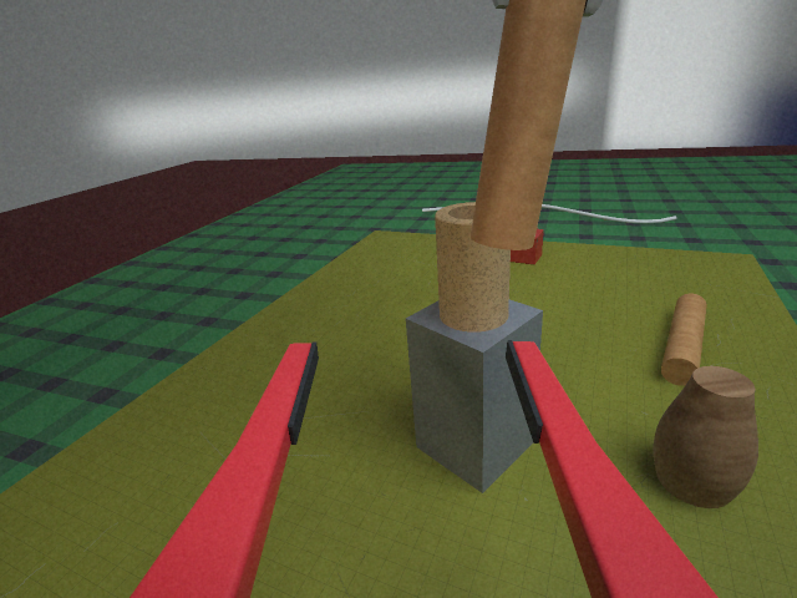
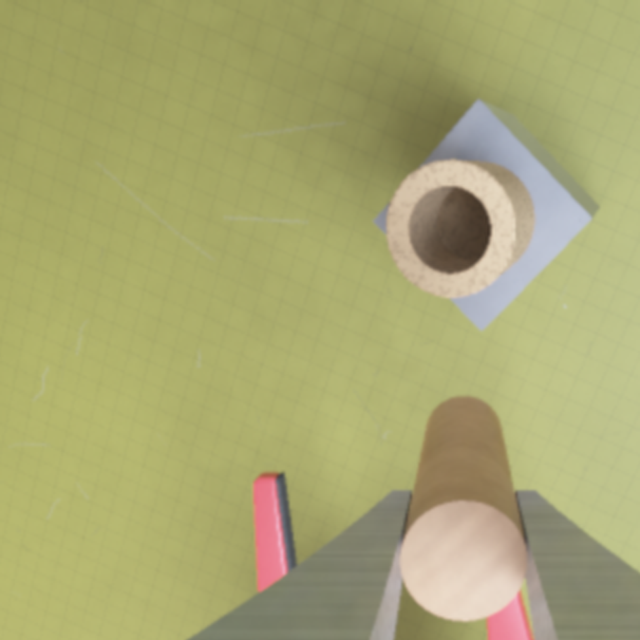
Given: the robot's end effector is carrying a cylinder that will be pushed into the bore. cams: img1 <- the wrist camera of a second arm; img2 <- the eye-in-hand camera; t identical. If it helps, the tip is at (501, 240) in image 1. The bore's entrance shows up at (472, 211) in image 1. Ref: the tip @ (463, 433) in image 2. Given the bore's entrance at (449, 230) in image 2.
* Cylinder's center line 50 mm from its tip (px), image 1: (538, 38)
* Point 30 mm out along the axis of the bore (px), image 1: (472, 126)
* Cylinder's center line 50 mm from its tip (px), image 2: (463, 493)
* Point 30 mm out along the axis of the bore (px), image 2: (420, 240)
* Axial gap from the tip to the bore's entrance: 4.0 mm
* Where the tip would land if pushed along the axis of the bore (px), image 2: (466, 429)
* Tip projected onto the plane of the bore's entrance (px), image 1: (501, 253)
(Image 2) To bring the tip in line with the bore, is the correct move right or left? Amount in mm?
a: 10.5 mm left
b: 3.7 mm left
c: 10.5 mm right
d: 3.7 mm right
b
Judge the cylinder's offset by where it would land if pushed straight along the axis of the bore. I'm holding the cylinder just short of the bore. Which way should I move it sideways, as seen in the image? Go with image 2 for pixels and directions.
Left.
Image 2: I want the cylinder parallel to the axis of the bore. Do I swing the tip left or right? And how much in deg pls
Right, 10°
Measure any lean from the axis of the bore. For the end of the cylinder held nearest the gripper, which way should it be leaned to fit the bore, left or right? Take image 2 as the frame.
left
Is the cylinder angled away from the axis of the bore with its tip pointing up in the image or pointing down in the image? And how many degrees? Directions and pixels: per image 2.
Down, 4°
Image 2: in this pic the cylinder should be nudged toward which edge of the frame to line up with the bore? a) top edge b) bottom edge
a
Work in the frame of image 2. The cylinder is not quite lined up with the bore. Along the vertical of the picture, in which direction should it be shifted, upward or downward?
Upward
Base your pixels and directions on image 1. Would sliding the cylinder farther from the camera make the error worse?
No
